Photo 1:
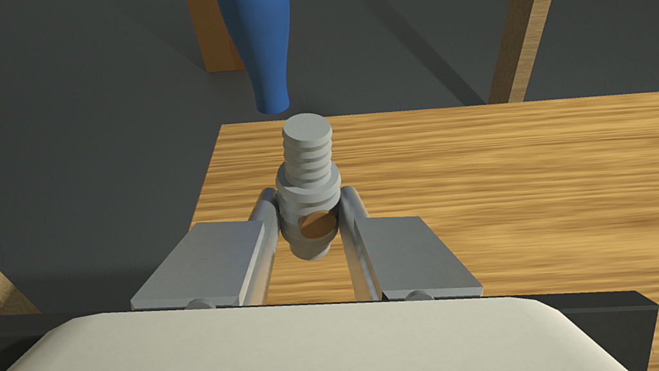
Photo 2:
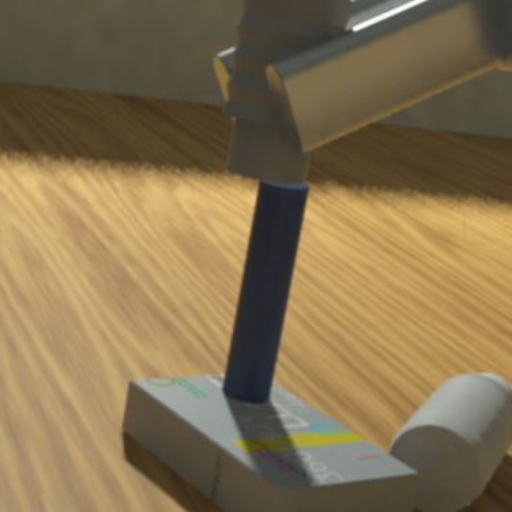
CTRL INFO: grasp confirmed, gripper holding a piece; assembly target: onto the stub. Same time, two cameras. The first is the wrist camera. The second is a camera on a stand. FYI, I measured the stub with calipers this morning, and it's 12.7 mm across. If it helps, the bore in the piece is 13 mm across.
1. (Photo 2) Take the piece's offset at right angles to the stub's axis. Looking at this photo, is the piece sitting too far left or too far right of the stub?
It's sitting too far left.

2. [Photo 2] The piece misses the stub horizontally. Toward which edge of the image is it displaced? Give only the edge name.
left

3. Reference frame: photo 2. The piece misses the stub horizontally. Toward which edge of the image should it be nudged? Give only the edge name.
right

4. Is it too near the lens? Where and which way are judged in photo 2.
Yes

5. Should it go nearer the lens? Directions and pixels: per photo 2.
No

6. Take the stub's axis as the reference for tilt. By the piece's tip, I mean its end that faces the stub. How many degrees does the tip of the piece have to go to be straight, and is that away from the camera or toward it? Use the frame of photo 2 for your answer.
5.5°, away from the camera

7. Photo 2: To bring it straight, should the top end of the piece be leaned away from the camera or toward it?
Lean it 5.5 degrees toward the camera.

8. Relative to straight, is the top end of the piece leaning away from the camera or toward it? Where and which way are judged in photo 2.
It leans 5.5 degrees away from the camera.
